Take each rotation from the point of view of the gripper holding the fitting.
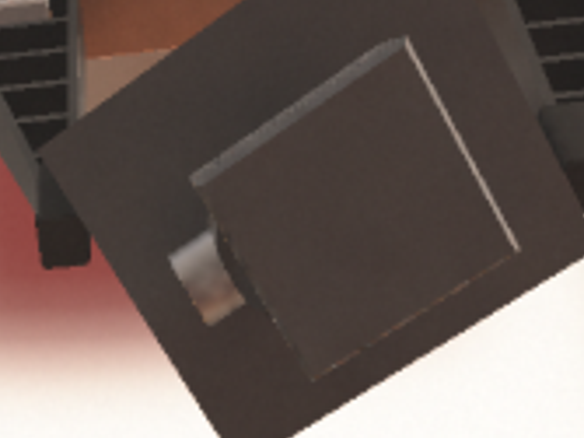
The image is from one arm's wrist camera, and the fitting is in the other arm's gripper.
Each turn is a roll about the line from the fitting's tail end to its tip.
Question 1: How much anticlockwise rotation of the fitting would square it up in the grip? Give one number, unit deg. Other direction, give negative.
28.3
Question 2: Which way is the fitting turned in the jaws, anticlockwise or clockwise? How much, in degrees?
Clockwise, 28.3°
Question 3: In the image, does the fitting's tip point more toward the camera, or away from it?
Toward
